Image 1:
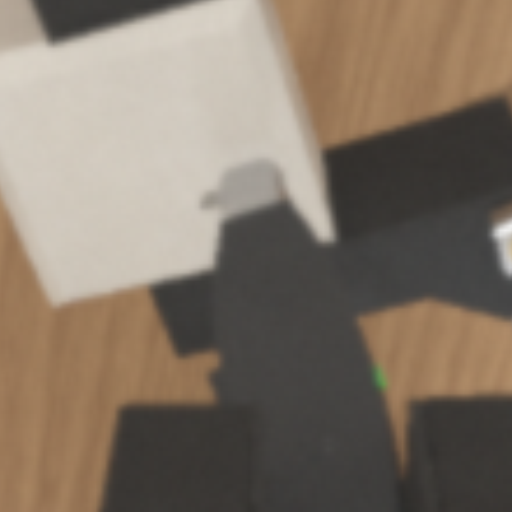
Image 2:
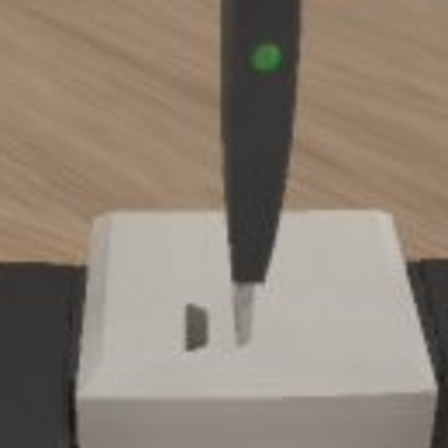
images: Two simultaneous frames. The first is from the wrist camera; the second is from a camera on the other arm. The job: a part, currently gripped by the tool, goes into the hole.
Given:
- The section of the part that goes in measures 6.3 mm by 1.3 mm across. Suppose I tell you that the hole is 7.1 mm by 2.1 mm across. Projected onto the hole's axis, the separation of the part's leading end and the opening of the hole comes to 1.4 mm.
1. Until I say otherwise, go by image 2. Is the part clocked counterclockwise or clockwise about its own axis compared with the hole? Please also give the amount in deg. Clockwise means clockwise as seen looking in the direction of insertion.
counterclockwise, 1.6°

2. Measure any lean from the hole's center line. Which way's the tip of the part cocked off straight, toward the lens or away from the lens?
Away

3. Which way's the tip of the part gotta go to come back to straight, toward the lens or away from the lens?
Toward

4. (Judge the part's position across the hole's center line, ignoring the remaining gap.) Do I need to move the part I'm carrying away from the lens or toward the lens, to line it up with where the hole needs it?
I need to move it away from the lens.

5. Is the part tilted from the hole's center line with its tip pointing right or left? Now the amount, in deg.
left, 1.1°
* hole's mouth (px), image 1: x=234, y=194
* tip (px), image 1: x=245, y=168
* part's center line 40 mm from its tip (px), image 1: x=328, y=481
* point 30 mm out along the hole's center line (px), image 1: x=259, y=428
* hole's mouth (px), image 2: x=196, y=327
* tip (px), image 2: x=241, y=327
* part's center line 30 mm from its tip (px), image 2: x=257, y=29
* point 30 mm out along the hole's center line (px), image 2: x=199, y=19
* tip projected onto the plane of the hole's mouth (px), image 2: x=241, y=340
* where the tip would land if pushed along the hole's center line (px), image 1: x=244, y=158
